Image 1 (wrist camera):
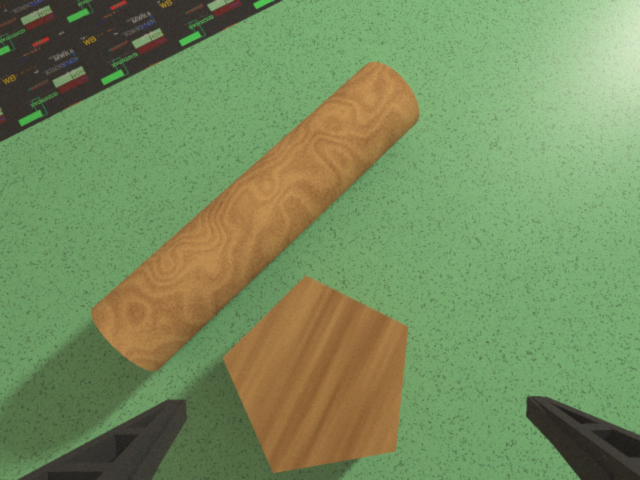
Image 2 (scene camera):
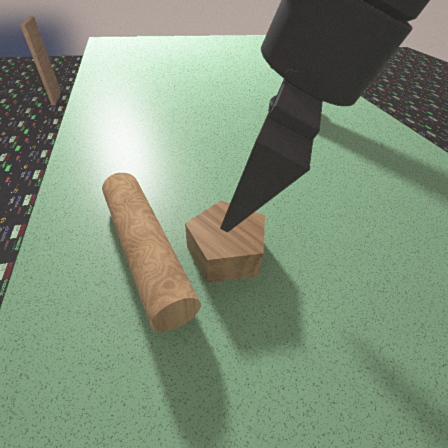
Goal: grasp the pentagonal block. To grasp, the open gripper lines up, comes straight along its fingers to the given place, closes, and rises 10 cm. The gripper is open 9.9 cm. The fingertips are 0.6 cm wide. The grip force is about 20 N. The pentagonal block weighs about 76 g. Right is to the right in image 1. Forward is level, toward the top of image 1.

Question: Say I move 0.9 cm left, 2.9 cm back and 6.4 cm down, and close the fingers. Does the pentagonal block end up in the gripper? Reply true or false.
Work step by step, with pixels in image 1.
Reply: Open fingertips: (208, 460) and (441, 458)
Their height above the table: 1.3 cm
Way in: clear.
The fingers overlap it by 0.8 cm from their tips.
They only catch its edge, so the first finger pushes it aside.
Answer: false
